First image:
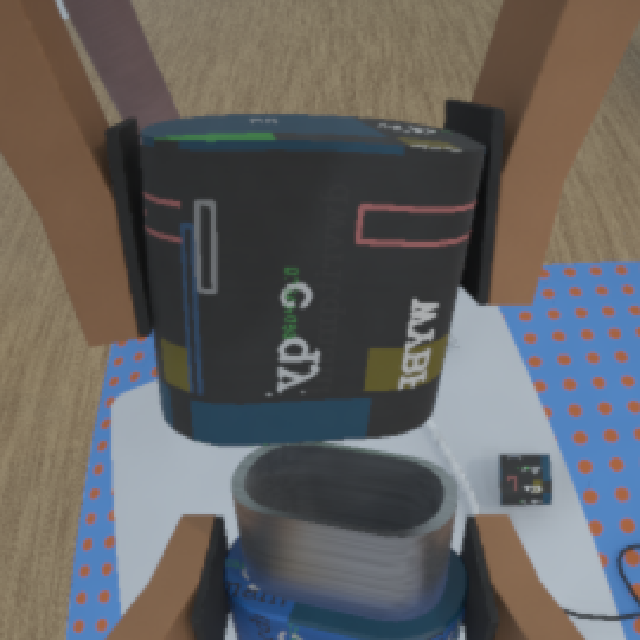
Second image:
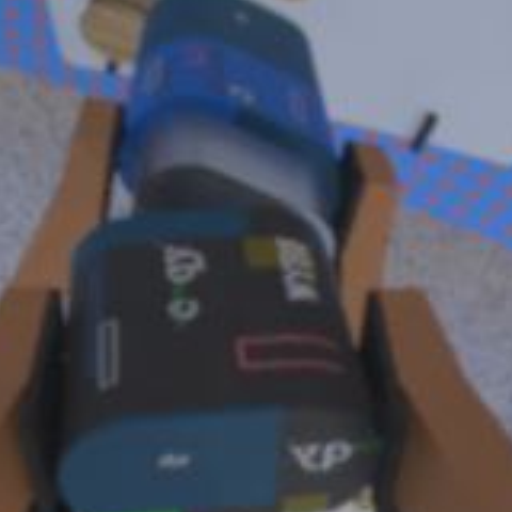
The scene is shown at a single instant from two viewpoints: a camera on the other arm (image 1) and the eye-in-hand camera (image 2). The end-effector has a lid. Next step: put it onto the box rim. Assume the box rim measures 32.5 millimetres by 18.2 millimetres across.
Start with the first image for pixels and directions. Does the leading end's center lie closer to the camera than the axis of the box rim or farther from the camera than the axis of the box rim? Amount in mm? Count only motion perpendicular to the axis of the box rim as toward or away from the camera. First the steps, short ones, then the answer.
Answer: The first image: leading end at [299, 394], box rim at [342, 483]
The second image: leading end at [199, 271], box rim at [233, 235]
Let g be the gap along the axis, d the offset away from the first image's camera, and s the offset to the right in the first image
s ≈ -5.4 mm
In the first image it looks 11.8 mm out along the axis: 0.79 g + 0.62 d + 0.02 s = 11.8
In the second image it looks 4.9 mm out along the axis: 0.57 g - 0.81 d + 0.14 s = 4.9
Solving: g = 13.2 mm, d = 2.3 mm
So: 2.3 mm farther

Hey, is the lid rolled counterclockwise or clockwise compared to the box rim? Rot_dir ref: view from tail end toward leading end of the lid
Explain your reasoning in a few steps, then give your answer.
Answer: Across its leading end, its midline runs from [161, 404] to [429, 390]
Matched to the box rim, that would run from [178, 370] to [433, 426]
So it's rolled about 29° counterclockwise
So: Counterclockwise

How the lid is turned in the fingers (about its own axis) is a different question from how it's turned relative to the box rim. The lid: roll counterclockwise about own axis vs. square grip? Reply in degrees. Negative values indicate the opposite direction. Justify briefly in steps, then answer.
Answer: Across its leading end, its midline runs from [161, 404] to [429, 390]
Square in the fingers, that would run from [161, 403] to [429, 392]
So it's rolled about 1° counterclockwise
So: 1

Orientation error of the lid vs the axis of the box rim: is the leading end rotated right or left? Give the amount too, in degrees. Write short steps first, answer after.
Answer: Leading end at [299, 394]
30 mm back along its center line: [312, 167]
If it were straight, that would be at [286, 165]
The difference has a component of 26.8 px right
At about 9.33 px/mm, that's 26.8 / 9.33 = 2.9 mm
Its tail end leans asin(2.9 / 30) = 6° that way, so its leading end points left
So: 6 degrees left

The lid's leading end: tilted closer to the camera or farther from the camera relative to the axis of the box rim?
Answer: Farther

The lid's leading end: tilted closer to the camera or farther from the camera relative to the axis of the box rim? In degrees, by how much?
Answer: 2 degrees farther
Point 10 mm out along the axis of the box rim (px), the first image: [341, 423]
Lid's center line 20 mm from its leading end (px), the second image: [211, 378]
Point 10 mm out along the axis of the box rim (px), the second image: [234, 274]
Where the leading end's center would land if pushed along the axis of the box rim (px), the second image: [200, 218]
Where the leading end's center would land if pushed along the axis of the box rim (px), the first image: [304, 474]

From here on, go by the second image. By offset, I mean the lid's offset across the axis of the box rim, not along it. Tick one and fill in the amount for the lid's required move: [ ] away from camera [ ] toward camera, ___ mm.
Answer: Away from camera, 3.2 mm

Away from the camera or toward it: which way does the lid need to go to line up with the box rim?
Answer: away

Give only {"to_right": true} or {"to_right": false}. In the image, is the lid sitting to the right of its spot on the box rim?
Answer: {"to_right": false}

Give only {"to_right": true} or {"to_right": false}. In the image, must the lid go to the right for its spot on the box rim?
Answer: {"to_right": true}
